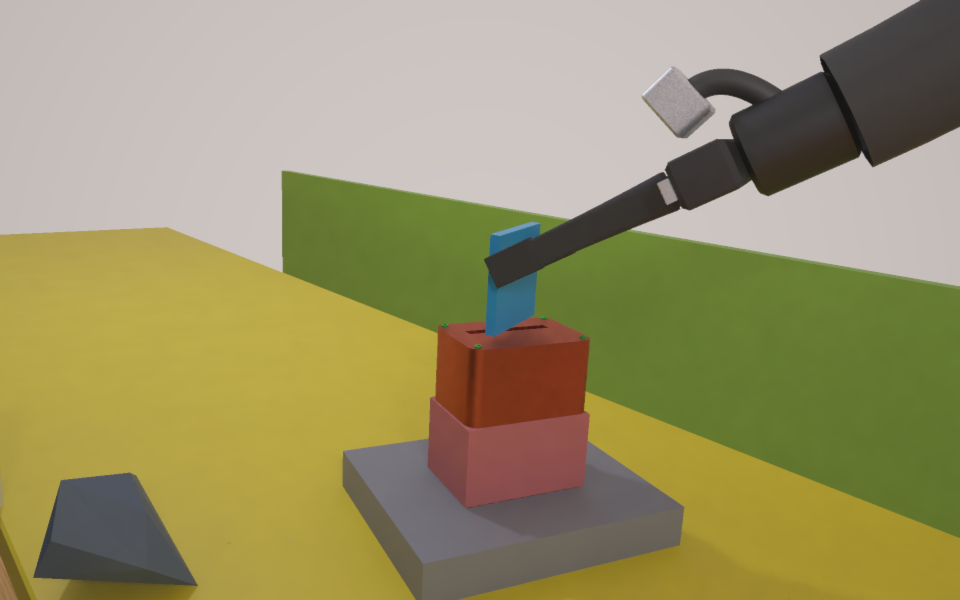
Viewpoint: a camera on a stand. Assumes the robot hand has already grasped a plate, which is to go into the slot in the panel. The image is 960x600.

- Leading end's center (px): (510, 324)
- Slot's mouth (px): (507, 329)
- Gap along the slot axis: 4.9 mm
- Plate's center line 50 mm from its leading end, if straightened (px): (515, 247)
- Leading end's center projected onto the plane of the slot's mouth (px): (510, 332)
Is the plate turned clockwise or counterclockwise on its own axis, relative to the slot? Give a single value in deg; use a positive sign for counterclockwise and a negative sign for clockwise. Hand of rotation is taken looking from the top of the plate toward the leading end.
36
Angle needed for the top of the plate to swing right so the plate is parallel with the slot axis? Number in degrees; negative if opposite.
0
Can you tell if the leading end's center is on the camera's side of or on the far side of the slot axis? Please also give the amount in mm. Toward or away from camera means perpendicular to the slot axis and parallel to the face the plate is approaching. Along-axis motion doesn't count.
Hard to tell from this view: somewhere between 13.0 mm to the camera's side and 2.0 mm to the camera's side. A closer look or another angle would help.
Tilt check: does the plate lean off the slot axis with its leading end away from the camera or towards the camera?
Away
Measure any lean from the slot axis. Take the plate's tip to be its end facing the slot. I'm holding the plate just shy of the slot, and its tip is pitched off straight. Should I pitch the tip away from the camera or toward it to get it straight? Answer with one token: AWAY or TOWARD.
TOWARD
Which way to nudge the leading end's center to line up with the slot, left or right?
Left
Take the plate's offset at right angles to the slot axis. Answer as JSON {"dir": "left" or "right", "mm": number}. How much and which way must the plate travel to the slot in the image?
{"dir": "left", "mm": 1.8}
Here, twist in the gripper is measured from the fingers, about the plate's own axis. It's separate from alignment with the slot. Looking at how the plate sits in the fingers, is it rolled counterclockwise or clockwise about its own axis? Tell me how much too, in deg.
Clockwise, 6°
